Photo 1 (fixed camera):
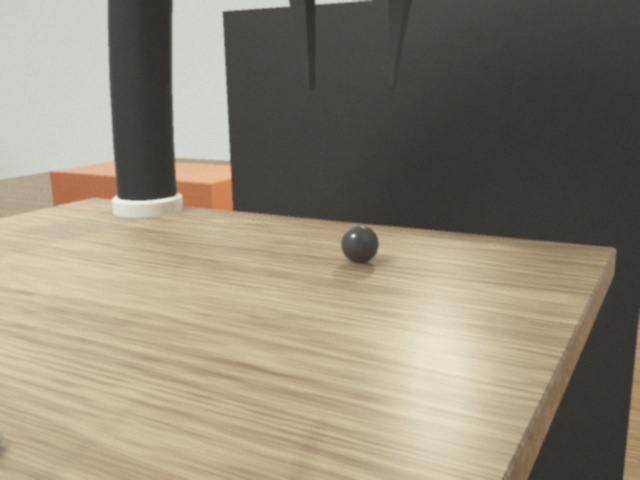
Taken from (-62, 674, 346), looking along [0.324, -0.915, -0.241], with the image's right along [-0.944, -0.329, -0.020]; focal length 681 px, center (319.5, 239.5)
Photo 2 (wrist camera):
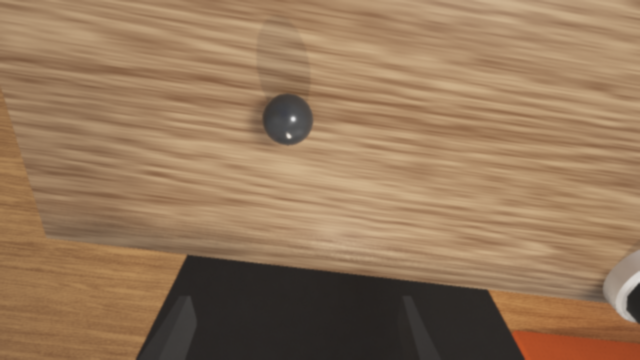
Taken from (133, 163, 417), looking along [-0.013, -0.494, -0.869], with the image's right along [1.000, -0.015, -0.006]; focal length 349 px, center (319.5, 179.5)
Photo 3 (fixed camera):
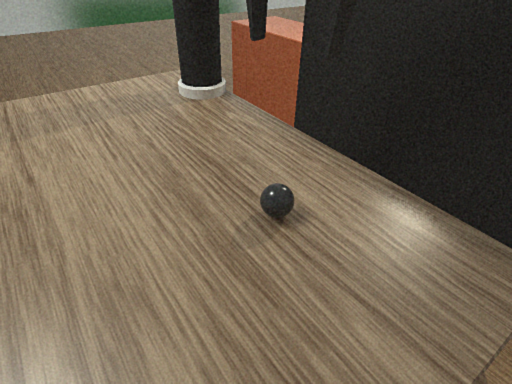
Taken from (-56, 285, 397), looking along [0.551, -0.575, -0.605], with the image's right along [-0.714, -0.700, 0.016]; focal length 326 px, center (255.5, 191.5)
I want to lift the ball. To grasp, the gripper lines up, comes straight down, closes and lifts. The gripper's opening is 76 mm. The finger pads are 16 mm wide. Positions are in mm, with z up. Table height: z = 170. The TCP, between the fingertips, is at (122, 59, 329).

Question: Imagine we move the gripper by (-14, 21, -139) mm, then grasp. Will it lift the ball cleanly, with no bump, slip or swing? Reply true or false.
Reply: true

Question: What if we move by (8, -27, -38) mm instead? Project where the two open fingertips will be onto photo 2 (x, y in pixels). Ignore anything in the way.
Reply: (244, 282) and (395, 282)

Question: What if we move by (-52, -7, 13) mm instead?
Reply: (36, 353) and (253, 353)

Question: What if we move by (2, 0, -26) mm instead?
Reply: (217, 259) and (392, 259)

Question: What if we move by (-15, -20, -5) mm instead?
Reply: (171, 333) and (356, 333)
